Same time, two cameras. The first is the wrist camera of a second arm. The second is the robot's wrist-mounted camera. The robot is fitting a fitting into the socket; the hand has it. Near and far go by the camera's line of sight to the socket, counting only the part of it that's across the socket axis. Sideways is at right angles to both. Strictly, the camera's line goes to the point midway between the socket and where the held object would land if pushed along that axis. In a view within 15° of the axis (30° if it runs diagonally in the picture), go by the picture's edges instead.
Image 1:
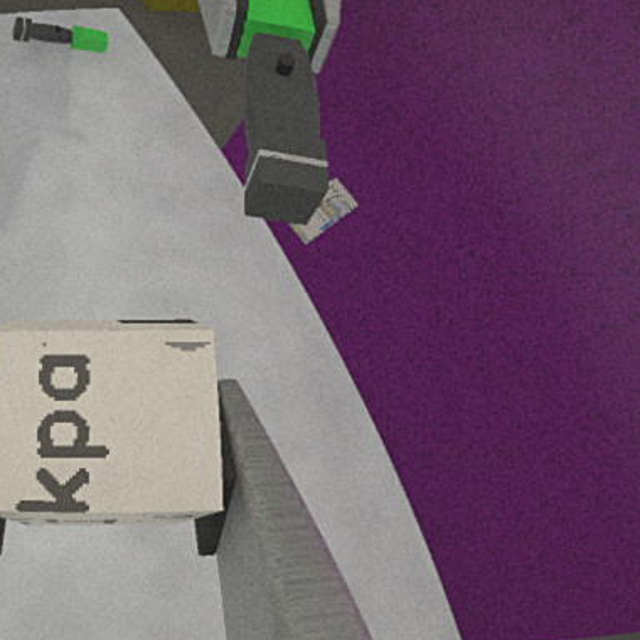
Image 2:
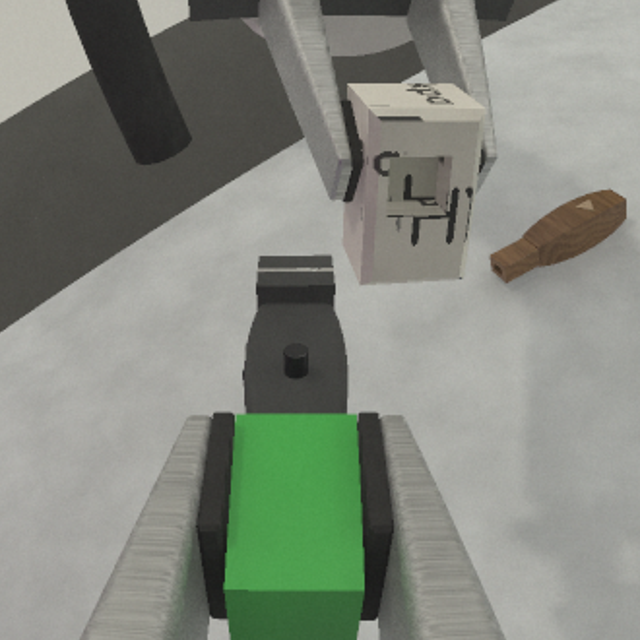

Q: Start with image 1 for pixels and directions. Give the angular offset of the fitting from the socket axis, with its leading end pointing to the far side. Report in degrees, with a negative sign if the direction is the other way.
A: +1
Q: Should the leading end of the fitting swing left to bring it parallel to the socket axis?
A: No
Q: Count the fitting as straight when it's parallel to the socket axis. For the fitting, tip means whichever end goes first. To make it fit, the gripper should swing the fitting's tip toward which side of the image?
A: Right
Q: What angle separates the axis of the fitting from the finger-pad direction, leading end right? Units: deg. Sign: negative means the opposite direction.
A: 0
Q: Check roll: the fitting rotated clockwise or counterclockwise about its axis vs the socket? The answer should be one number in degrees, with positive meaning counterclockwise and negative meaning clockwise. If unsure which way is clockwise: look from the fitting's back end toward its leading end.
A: 0
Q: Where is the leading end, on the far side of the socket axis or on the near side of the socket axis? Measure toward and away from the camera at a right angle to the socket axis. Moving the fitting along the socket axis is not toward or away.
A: Far side
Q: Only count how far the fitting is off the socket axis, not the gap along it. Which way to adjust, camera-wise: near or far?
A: Near.
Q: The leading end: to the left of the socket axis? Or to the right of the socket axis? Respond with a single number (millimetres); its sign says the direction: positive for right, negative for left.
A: +30
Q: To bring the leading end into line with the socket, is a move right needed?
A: No
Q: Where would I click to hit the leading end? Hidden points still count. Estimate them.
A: (285, 204)
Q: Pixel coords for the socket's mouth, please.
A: (111, 359)
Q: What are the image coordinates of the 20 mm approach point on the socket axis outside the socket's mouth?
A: (109, 238)
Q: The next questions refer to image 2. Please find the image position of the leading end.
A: (295, 285)
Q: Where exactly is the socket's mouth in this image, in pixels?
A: (419, 187)
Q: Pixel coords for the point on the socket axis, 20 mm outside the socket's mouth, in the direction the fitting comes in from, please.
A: (450, 228)
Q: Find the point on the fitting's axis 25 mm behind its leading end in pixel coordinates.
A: (296, 370)
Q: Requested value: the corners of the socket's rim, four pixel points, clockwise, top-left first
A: (390, 157), (452, 156), (446, 215), (386, 217)
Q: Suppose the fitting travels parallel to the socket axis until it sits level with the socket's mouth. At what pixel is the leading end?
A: (275, 213)
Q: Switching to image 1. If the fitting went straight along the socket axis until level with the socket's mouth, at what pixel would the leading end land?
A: (310, 366)
